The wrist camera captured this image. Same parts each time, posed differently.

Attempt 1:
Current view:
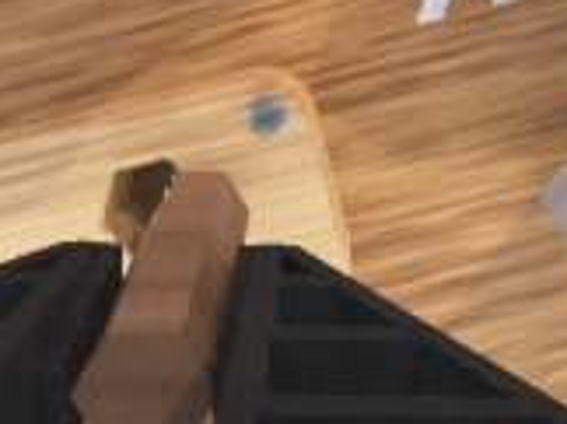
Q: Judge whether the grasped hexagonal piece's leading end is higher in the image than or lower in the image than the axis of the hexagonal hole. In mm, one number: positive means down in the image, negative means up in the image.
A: -0.4
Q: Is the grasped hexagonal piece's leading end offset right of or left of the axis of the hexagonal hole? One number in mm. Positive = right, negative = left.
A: 7.5
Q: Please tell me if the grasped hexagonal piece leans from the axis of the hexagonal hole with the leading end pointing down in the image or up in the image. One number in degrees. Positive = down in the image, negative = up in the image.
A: -3
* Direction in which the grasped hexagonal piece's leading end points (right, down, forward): [-0.05, -0.13, 0.99]

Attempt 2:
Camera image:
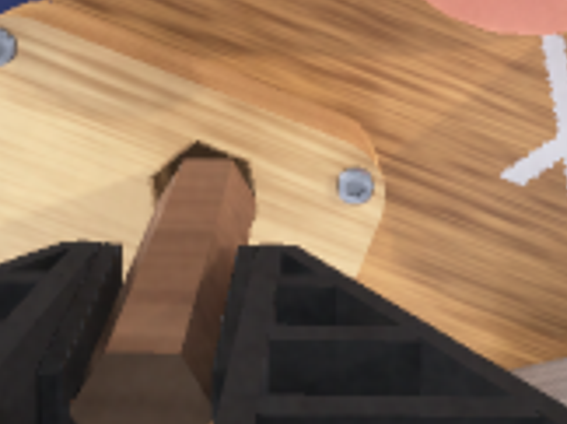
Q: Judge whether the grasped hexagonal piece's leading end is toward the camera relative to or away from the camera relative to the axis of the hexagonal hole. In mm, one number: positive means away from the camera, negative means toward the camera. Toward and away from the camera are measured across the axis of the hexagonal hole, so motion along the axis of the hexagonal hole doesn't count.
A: 0.1
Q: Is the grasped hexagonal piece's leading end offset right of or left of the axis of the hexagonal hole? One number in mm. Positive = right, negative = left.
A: 0.8
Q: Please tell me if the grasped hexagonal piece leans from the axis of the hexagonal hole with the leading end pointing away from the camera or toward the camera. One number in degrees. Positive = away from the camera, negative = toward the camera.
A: -4
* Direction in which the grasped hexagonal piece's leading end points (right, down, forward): [-0.03, -0.19, 0.98]
